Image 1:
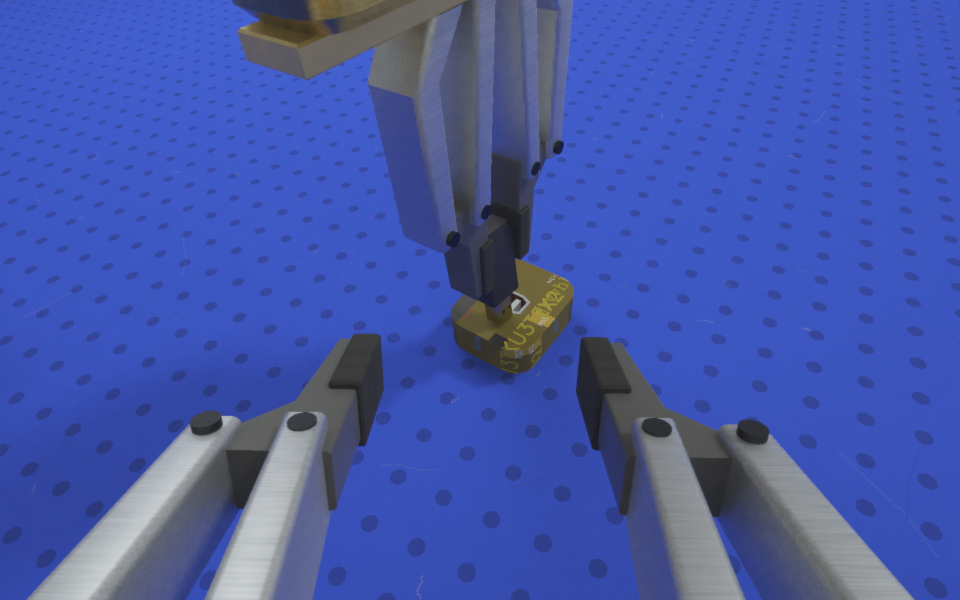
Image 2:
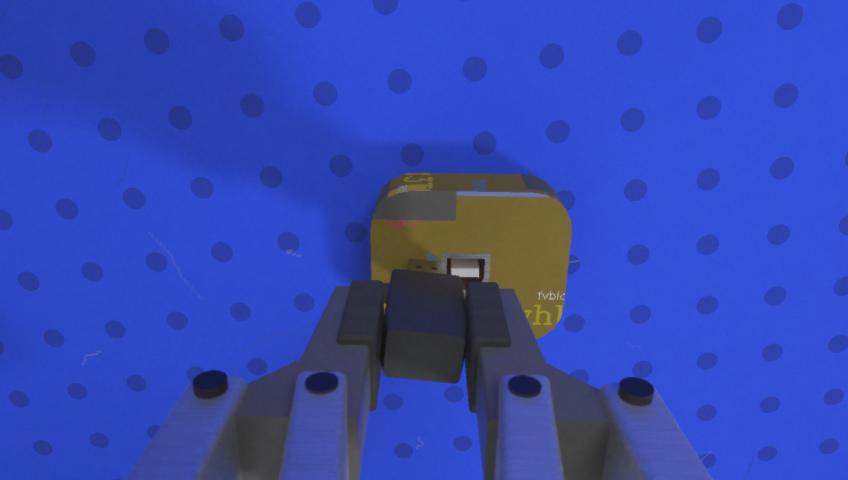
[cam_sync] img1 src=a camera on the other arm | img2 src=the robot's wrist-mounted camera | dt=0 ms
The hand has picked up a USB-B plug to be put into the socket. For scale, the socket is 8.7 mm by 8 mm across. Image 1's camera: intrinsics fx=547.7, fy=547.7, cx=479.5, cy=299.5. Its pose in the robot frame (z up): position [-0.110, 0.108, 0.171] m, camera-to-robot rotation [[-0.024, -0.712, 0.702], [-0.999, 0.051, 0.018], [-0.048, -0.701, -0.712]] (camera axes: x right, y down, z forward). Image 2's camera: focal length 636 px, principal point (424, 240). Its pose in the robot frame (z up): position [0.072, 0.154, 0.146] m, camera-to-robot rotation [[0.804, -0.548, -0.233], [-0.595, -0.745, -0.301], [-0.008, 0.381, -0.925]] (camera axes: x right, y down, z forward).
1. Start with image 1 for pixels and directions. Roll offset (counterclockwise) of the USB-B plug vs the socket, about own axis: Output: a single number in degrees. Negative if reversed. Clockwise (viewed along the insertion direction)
-6
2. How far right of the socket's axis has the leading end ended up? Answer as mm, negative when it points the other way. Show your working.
Leading end at (501, 316), socket at (514, 303)
Gap along the axis ≈ 0.6 mm
Pushed straight in, it lands at (501, 317)
Its miss has a component of 13.4 px left
Scale that way ≈ 2.55 px/mm
Offset = 13.4 / 2.55 = 5.3 mm
Final answer: -5.3
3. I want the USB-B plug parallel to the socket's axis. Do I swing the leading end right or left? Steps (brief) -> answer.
Leading end at (501, 316)
10 mm back along its center line: (497, 297)
If it were straight, that would be at (500, 298)
The difference has a component of 2.6 px left
At about 2.67 px/mm, that's 2.6 / 2.67 = 1.0 mm
Its tail end leans asin(1.0 / 10) = 6° that way, so its leading end points right
Final answer: left
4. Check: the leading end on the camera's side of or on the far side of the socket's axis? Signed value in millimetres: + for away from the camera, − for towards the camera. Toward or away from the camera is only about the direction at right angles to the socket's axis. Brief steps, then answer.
Image 1: leading end at (501, 316), socket at (514, 303)
Image 2: leading end at (424, 275), socket at (465, 274)
Let g be the gap along the axis, d the offset away from image 1's camera, and s the offset to the right in image 1
s ≈ -5.3 mm
In image 1 it looks -5.2 mm out along the axis: 0.7 g + 0.72 d + 0.01 s = -5.2
In image 2 it looks -9.3 mm across the axis (right is positive): 0.9 d + 0.44 s = -9.3
Solving: g = 0.6 mm, d = -7.7 mm
Final answer: -7.7
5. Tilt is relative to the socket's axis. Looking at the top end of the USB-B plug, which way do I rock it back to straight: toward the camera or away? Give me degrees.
Toward the camera, 4°
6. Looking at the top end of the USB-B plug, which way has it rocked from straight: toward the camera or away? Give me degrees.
Away from the camera, 4°
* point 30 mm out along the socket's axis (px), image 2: (473, 343)
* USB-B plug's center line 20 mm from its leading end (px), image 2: (424, 307)
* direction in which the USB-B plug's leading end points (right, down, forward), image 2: [0.00, -0.27, 0.96]
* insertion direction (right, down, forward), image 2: [0.01, -0.38, 0.92]
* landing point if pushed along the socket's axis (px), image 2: (424, 273)
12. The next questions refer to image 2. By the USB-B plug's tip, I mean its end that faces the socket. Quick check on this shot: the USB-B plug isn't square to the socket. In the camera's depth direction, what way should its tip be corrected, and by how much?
Toward the camera, 7°
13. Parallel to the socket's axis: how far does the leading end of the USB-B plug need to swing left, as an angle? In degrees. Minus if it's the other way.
-1
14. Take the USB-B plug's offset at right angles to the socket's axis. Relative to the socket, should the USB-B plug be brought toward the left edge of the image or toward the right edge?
It should be brought toward the right edge.
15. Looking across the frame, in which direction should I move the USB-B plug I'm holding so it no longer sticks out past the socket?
To the right.
